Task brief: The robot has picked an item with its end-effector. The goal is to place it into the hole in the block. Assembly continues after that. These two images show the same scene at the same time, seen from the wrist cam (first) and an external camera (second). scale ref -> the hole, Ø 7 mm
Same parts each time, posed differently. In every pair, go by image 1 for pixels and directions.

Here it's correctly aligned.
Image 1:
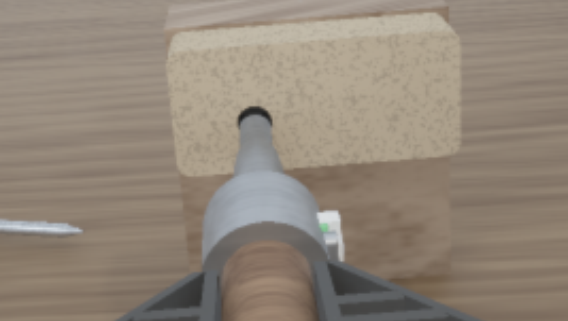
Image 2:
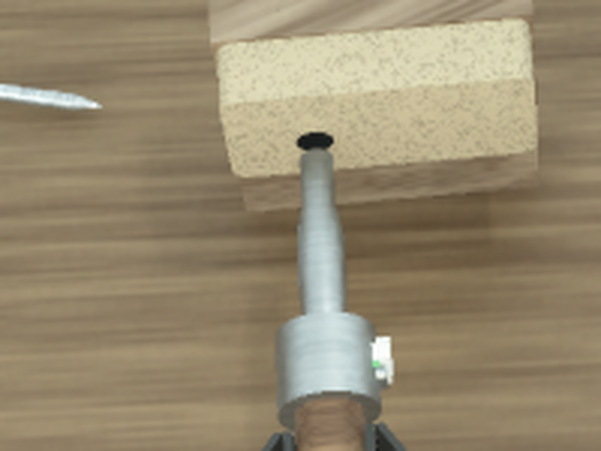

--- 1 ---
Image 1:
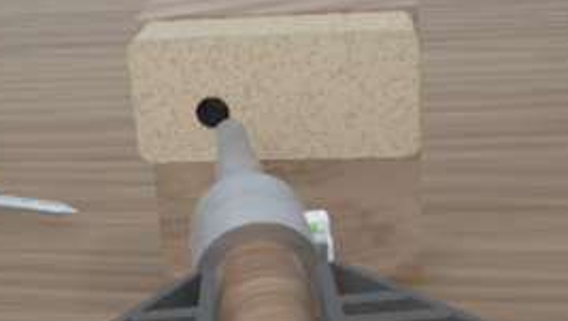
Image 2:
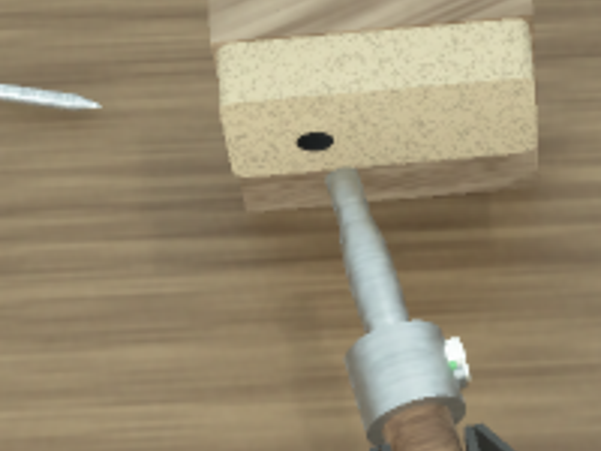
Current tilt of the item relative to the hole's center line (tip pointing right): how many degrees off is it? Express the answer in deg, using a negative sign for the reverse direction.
-10.8
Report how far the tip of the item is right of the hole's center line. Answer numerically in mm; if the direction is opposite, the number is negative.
4.6
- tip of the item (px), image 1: [230, 133]
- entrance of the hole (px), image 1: [212, 112]
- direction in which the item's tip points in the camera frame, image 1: [-0.11, -0.27, 0.96]
